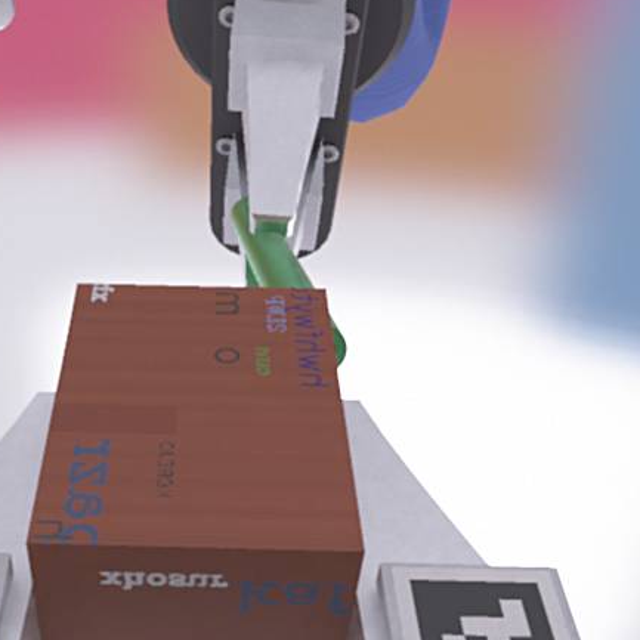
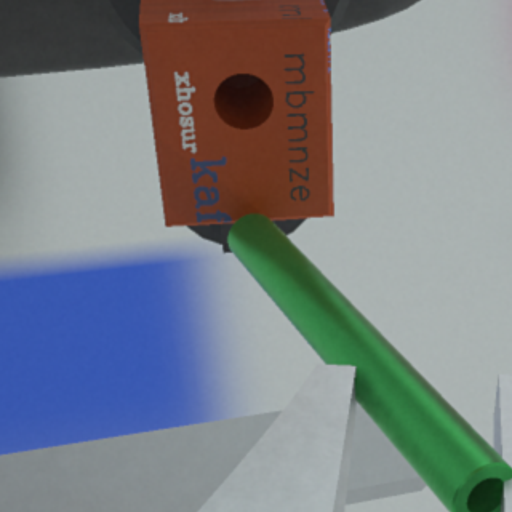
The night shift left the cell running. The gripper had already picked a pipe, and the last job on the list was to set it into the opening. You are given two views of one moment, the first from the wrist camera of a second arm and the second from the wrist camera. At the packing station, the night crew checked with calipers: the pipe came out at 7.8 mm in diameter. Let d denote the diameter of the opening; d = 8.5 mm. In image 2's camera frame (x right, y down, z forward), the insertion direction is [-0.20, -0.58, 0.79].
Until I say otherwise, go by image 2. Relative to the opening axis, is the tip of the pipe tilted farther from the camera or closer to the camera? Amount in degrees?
5 deg farther

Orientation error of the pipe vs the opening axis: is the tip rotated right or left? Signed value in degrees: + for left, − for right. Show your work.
Tip at (252, 237)
50 mm back along its center line: (394, 394)
If it were straight, that would be at (279, 450)
The difference has a component of 120.7 px right
At about 8.65 px/mm, that's 120.7 / 8.65 = 14.0 mm
Its tail end leans asin(14.0 / 50) = 16° that way, so its tip points left
So: +16

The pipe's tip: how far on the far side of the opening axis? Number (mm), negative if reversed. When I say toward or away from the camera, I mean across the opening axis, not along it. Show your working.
Image 2: tip at (252, 237), opening at (244, 101)
Image 1: tip at (320, 351), opening at (168, 361)
Let g be the gap along the axis, d the offset away from image 2's camera, and s the offset to the right in image 2
s ≈ -1.4 mm
In image 2 it looks 20.2 mm out along the axis: 0.38 g + 0.92 d + 0.01 s = 20.2
In image 1 it looks 2.7 mm out along the axis: 0.64 g - 0.77 s = 2.7
Solving: g = 2.5 mm, d = 20.9 mm
So: +20.9
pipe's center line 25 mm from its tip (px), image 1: (288, 290)
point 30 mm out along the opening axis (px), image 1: (175, 241)
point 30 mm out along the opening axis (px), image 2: (257, 198)
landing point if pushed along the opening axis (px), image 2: (251, 229)
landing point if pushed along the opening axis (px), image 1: (321, 363)
